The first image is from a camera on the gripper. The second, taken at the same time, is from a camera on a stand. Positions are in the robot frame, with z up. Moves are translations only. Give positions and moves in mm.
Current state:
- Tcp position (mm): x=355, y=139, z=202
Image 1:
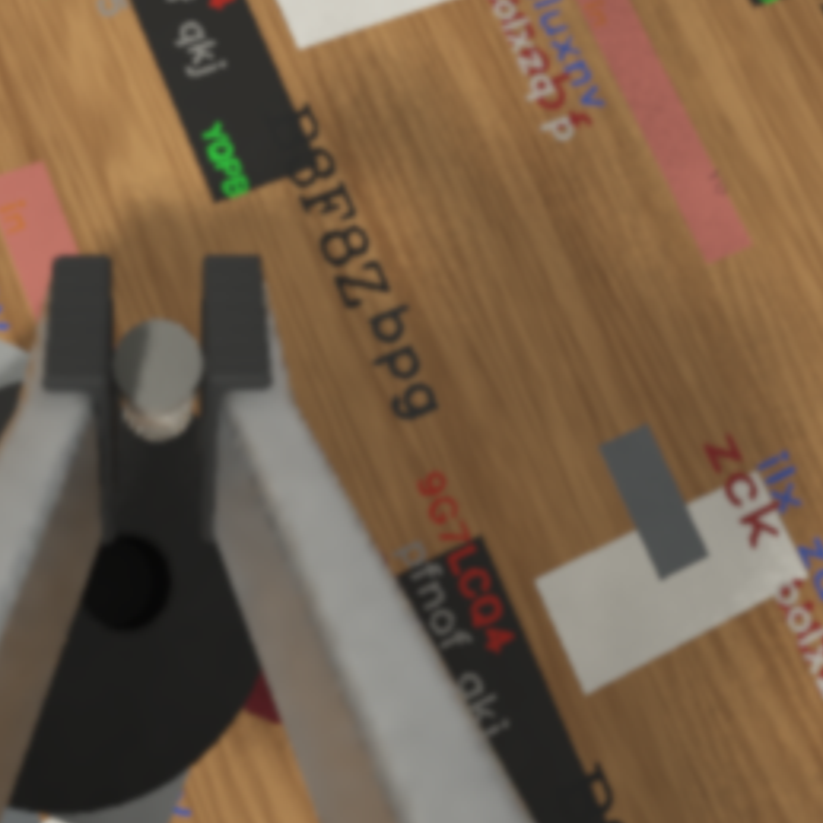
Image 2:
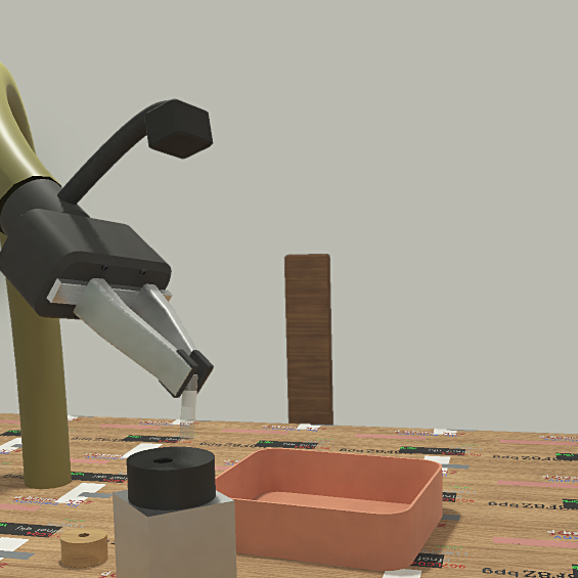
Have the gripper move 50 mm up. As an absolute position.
x=355, y=139, z=252
